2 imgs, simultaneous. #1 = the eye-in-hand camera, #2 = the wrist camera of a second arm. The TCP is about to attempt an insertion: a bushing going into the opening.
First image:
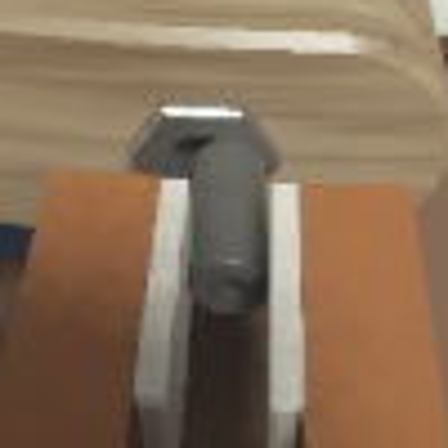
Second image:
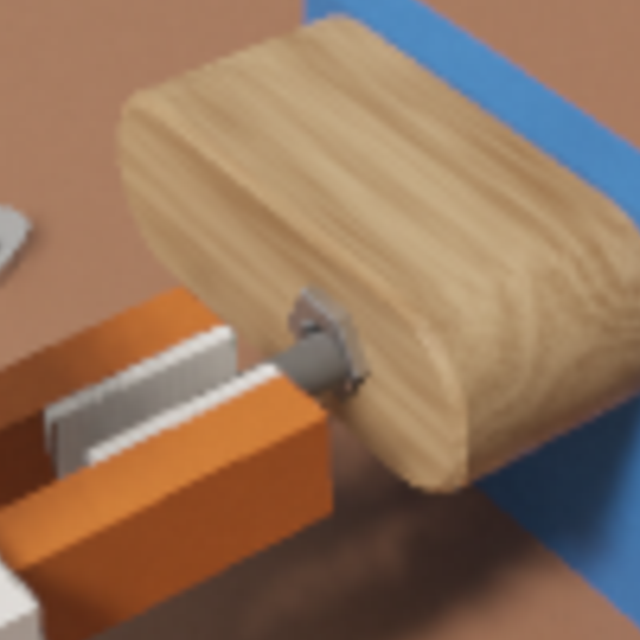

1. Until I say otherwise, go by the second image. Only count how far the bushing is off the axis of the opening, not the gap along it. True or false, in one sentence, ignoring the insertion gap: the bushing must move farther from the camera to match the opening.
True, it must move farther from the camera.
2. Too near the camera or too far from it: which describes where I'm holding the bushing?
Too near the camera.
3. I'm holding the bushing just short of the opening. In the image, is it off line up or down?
down
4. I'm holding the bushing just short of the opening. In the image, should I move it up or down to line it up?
up
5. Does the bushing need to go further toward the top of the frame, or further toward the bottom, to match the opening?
Further toward the top
